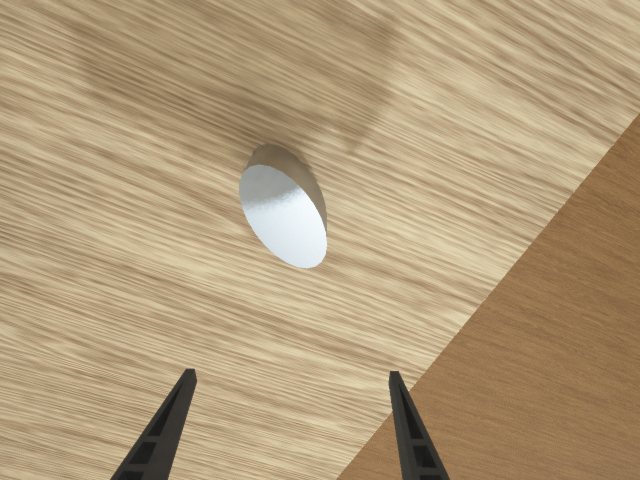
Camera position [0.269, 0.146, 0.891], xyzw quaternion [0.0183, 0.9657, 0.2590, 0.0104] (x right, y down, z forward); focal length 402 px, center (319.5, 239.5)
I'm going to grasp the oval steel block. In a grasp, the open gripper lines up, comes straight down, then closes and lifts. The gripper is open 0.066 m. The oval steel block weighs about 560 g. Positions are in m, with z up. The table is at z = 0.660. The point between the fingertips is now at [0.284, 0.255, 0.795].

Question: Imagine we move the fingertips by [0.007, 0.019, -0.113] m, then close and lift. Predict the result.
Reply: It slips out as the fingers close.

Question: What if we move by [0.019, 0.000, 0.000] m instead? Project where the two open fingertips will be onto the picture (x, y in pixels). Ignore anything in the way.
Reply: [140, 376] and [332, 378]

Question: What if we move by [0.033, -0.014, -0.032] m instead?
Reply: [129, 287] and [295, 289]

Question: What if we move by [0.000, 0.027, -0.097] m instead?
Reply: [251, 275] and [364, 276]

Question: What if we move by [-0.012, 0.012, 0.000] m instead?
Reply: [235, 397] and [421, 399]
